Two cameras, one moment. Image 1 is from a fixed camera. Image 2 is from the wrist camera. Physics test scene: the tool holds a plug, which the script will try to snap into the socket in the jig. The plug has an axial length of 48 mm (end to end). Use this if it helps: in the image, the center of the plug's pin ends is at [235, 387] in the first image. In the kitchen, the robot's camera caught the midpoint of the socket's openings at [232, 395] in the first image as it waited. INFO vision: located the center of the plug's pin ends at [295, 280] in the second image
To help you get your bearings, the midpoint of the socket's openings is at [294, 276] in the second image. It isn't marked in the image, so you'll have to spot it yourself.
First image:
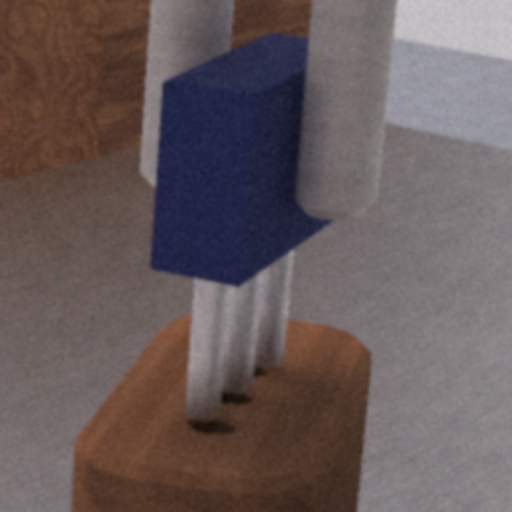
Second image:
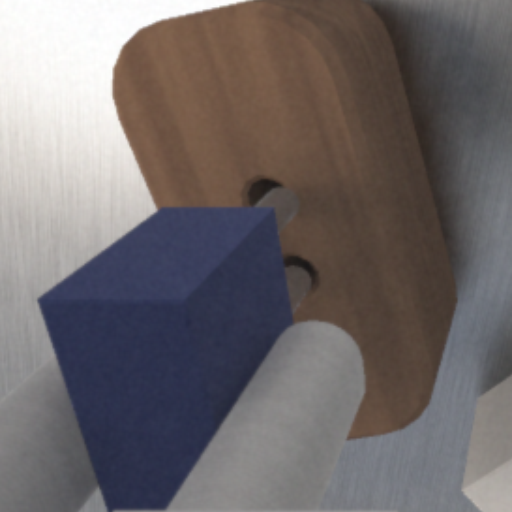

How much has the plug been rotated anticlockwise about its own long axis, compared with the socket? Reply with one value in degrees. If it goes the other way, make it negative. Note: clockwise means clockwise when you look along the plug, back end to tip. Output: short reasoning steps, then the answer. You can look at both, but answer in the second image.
Across its tip, its midline runs from [281, 280] to [309, 280]
Matched to the socket, that would run from [281, 282] to [309, 277]
So it's rolled about 11° clockwise
Answer: -11
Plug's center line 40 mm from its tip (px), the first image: [258, 115]
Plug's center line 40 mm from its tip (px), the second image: [189, 429]
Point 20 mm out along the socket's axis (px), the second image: [249, 335]
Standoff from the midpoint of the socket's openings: 1.3 mm
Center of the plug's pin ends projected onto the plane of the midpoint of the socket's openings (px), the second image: [298, 277]
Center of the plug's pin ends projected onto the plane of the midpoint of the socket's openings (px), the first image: [235, 395]
